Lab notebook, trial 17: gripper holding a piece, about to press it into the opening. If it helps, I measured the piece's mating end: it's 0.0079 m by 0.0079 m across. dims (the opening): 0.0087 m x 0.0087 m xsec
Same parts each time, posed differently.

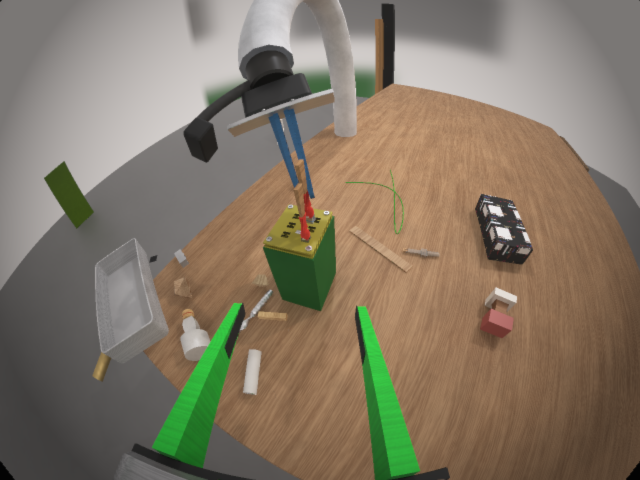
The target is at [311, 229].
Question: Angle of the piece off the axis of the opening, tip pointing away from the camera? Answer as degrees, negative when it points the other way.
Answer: 0.3

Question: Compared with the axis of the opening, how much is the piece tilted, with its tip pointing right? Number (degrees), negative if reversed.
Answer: 3.2

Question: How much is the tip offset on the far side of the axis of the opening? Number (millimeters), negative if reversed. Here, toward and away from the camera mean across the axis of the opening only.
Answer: 1.6

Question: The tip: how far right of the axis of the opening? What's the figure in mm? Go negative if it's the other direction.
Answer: 0.7

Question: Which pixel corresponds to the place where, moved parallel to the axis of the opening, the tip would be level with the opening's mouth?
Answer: [311, 228]

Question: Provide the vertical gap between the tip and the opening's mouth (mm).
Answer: 10.4 mm

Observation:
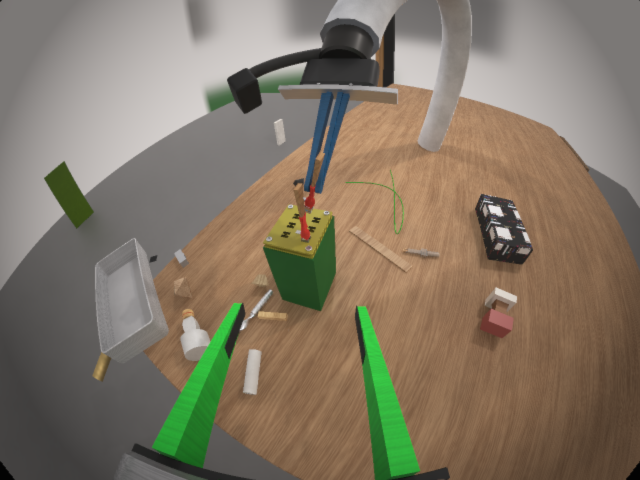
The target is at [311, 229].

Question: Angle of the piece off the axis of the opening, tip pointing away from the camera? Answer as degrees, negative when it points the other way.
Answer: 15.0

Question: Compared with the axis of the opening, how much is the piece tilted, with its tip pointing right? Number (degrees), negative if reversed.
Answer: -11.9

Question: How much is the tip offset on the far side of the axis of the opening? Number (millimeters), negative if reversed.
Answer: -1.8

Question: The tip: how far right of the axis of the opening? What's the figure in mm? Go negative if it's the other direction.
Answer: -0.7

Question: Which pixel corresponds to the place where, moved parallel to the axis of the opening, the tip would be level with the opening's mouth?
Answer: [310, 230]

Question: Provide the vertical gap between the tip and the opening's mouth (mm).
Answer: 29.2 mm

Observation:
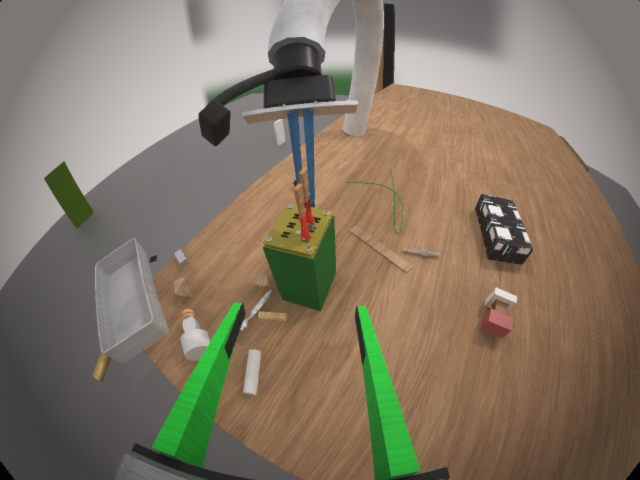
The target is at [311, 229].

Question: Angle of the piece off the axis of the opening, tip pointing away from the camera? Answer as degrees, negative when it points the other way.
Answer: -0.1

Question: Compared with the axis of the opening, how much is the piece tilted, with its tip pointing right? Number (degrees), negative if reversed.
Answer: 0.3

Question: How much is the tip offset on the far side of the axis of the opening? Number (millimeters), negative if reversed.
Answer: 0.1

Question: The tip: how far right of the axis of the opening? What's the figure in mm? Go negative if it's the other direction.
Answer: -0.4

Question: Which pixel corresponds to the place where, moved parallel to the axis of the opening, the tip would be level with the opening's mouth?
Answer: [311, 229]

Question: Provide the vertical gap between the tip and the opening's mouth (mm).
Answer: 1.7 mm

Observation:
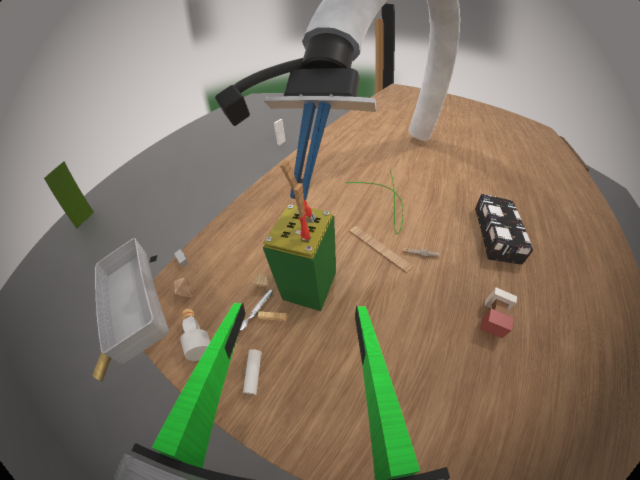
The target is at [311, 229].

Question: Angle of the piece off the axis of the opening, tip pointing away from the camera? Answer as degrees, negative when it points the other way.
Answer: -6.7

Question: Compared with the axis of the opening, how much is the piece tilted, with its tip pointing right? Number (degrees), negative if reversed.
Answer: 15.0

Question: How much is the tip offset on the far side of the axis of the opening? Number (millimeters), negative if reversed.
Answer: 3.7

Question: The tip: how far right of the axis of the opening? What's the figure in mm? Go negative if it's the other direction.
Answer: 1.2

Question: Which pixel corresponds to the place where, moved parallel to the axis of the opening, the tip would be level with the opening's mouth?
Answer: [312, 226]

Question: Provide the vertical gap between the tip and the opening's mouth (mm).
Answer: 9.0 mm

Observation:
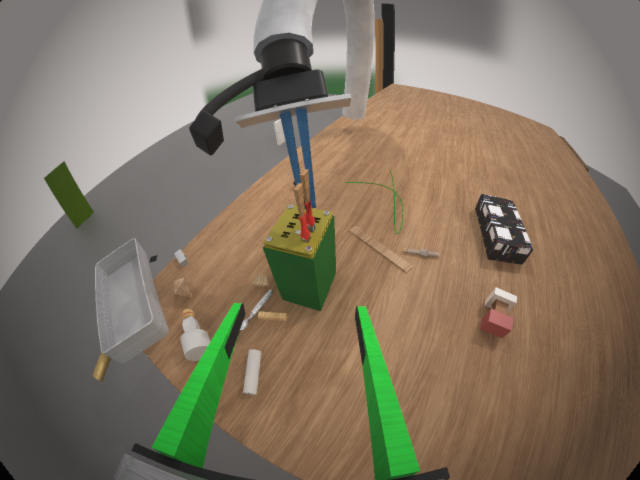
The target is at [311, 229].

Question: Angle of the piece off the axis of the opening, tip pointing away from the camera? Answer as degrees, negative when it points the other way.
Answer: -0.1

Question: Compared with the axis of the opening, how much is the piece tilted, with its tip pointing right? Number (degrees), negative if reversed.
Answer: 0.0

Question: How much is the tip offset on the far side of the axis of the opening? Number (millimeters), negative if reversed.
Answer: -0.1

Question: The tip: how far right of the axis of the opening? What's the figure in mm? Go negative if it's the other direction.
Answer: -0.1

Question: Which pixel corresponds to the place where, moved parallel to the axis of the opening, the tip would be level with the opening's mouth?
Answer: [311, 229]

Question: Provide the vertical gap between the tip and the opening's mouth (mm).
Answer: 0.2 mm

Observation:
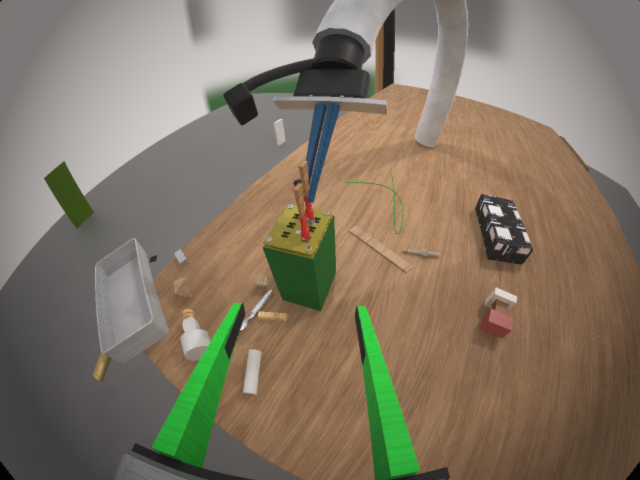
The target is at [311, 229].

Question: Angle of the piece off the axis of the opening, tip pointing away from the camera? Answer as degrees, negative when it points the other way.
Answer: 0.0

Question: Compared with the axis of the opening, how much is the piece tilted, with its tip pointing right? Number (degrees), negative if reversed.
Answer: 0.0

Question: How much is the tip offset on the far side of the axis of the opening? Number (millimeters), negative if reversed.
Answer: 0.0

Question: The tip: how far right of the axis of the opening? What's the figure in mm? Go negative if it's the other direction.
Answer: 0.0

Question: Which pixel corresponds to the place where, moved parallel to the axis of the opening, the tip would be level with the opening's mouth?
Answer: [311, 229]

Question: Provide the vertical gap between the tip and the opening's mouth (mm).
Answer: 9.3 mm

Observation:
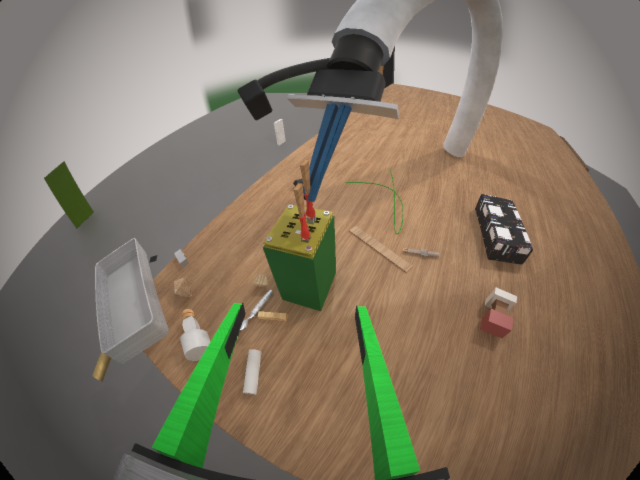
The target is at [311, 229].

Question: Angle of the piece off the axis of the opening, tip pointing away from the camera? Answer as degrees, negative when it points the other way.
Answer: 0.0

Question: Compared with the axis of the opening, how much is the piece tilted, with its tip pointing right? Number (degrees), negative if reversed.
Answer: 0.0

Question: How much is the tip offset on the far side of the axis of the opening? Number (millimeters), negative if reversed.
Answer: 2.7

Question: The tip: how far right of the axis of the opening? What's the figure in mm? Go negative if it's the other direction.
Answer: 1.4

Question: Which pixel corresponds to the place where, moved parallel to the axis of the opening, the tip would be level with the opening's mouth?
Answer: [312, 227]

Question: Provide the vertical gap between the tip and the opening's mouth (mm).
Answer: 8.6 mm

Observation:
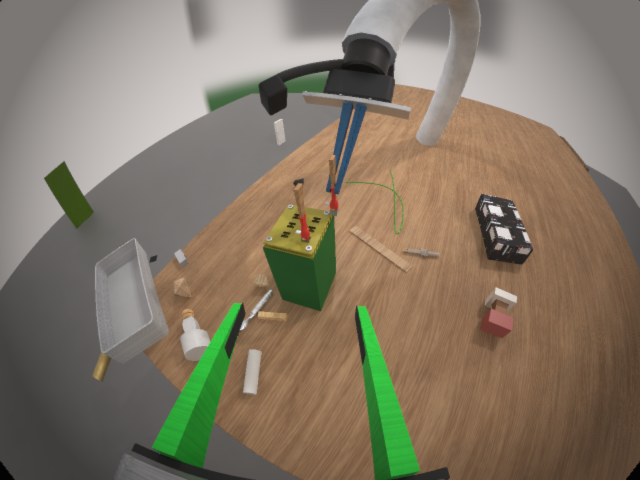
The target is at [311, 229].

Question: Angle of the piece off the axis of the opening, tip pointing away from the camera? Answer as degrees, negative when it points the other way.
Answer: 0.0

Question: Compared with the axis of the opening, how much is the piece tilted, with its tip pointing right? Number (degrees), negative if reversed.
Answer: 0.0

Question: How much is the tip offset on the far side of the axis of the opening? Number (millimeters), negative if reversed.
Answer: 19.6

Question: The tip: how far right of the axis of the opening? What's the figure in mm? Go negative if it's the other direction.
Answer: 27.3

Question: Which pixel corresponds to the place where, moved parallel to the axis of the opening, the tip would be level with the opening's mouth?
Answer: [334, 215]

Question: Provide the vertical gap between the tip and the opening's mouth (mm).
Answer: 2.7 mm
